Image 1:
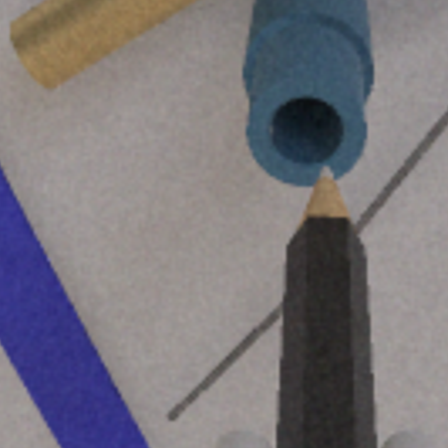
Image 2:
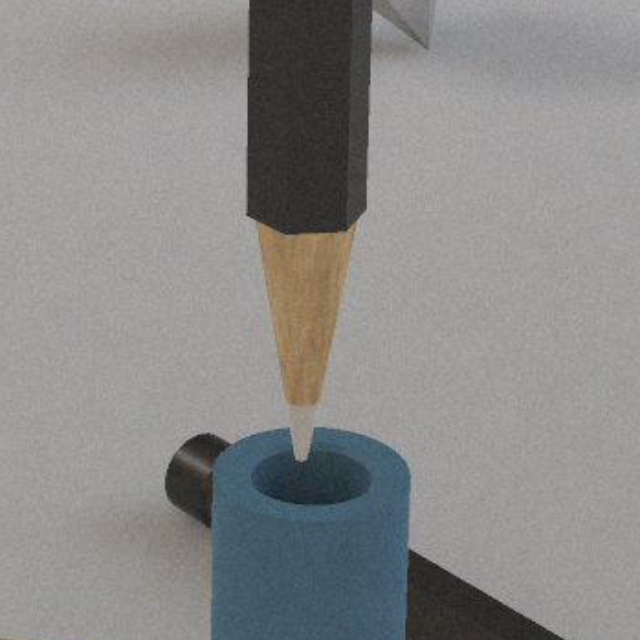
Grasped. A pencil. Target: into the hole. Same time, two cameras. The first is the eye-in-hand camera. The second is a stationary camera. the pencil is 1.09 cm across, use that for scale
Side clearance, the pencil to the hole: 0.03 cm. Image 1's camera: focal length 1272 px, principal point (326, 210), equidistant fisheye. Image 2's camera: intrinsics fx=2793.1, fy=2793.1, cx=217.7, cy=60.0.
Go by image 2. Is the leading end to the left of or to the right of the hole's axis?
Left
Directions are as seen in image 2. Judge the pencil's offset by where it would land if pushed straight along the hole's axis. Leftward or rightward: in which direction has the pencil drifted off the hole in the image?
Leftward
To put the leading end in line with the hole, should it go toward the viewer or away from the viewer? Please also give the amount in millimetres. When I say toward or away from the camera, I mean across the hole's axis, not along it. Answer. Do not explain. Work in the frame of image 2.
5 mm away
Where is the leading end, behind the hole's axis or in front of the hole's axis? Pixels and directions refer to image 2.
In front
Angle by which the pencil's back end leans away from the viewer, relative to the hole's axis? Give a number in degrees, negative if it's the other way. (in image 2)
0.0
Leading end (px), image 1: (325, 169)
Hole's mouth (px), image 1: (306, 132)
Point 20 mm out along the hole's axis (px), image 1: (304, 190)
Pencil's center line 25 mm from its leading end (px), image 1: (326, 248)
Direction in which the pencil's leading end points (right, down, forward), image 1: [0.00, -0.46, 0.89]
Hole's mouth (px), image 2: (311, 472)
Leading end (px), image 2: (301, 458)
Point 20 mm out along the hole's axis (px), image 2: (315, 279)
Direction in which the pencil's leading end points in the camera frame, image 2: [-0.01, 0.94, 0.34]
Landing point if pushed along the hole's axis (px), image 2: (300, 498)
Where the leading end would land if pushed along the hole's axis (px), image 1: (325, 157)
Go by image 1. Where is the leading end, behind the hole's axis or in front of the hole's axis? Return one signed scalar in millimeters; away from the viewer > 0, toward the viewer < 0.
+4
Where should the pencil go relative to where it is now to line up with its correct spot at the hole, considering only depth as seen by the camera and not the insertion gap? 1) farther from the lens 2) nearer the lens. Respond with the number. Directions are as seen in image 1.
2
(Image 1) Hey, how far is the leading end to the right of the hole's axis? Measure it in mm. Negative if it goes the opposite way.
+3
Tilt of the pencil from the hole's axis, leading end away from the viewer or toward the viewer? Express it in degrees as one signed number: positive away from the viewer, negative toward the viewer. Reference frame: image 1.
0.0
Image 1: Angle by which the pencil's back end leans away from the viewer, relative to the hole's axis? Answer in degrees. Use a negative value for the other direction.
0.0
